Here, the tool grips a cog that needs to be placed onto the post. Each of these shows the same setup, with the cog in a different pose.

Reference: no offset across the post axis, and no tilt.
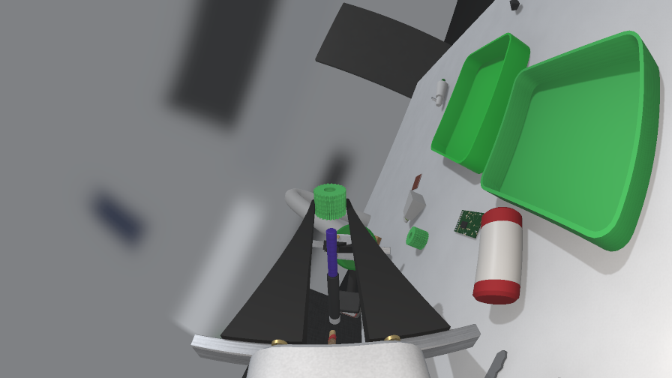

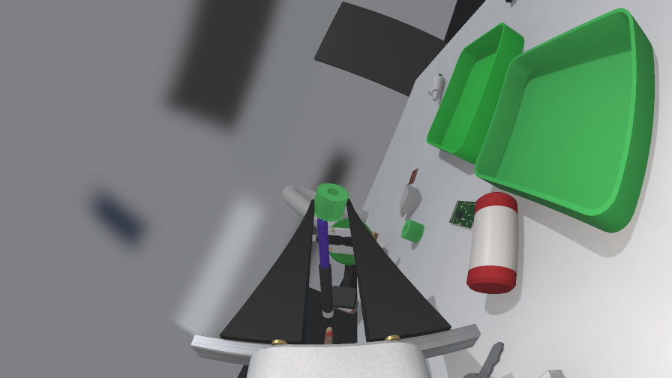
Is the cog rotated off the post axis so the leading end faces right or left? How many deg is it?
14 degrees left
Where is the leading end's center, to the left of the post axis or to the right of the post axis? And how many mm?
4.3 mm right
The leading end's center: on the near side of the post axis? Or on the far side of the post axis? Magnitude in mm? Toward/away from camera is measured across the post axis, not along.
0.8 mm to the near side
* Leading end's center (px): (327, 212)

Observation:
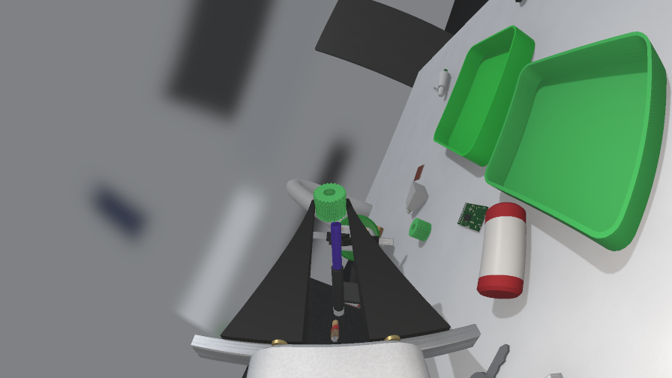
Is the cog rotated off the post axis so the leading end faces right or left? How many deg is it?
2 degrees right
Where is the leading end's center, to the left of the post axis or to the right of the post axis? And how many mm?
3.1 mm left
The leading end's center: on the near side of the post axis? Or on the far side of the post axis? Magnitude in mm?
0.3 mm to the near side
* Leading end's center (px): (331, 212)

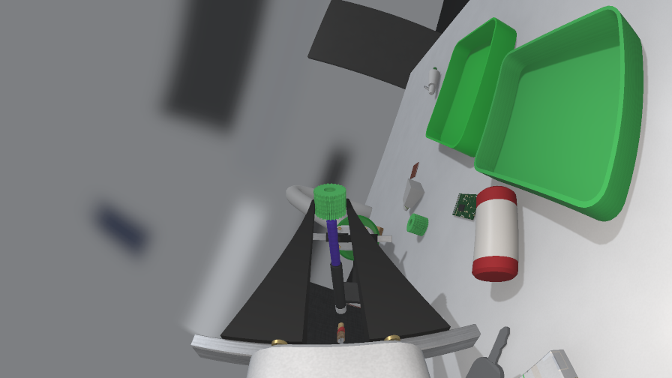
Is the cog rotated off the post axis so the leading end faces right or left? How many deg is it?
3 degrees left
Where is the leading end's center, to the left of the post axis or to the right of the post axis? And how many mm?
0.0 mm
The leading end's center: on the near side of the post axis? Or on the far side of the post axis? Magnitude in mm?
8.3 mm to the near side
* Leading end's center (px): (330, 212)

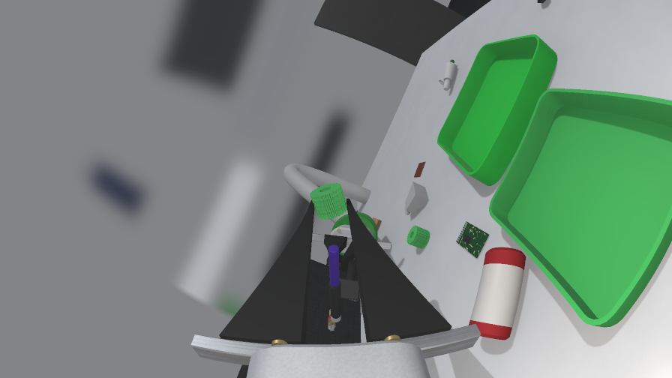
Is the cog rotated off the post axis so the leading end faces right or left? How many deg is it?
16 degrees right
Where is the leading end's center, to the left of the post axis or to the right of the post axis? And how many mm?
0.3 mm right
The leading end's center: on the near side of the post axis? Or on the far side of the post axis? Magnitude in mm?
12.6 mm to the far side
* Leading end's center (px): (332, 212)

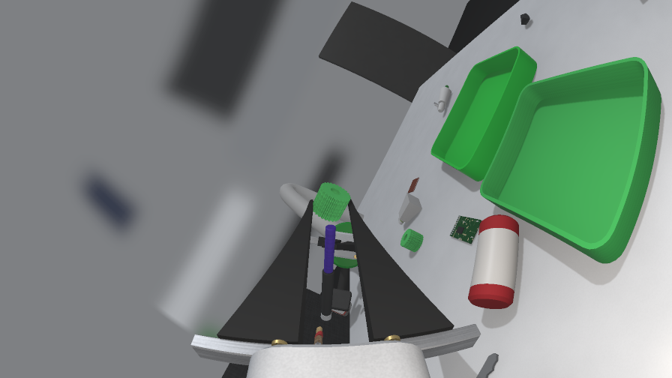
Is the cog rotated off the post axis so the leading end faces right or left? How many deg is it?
21 degrees left
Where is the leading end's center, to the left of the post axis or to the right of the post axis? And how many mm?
4.1 mm left
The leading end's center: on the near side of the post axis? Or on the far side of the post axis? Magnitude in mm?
1.8 mm to the near side
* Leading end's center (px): (326, 211)

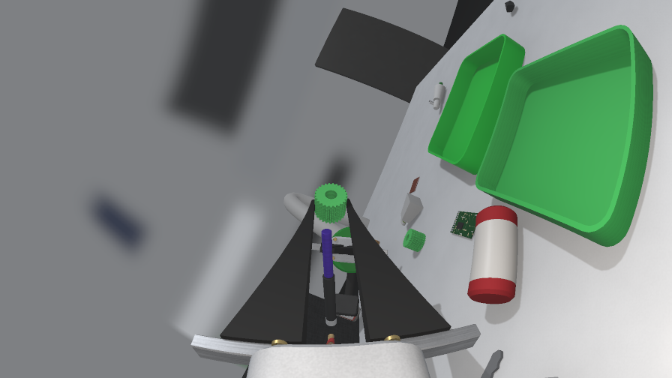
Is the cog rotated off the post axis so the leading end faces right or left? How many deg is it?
3 degrees left
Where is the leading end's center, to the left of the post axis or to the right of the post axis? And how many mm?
3.4 mm right
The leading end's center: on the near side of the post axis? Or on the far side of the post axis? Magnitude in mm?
2.1 mm to the far side
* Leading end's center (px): (330, 211)

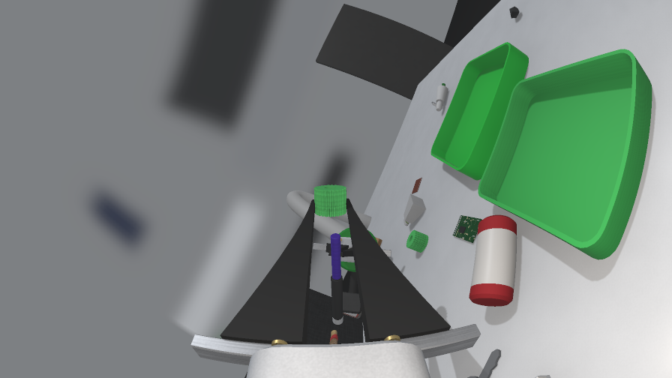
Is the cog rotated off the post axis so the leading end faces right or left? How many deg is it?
1 degree left
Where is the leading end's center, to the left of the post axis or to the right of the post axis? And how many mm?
3.2 mm left
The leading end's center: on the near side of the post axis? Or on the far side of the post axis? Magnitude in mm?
7.1 mm to the near side
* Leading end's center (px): (330, 212)
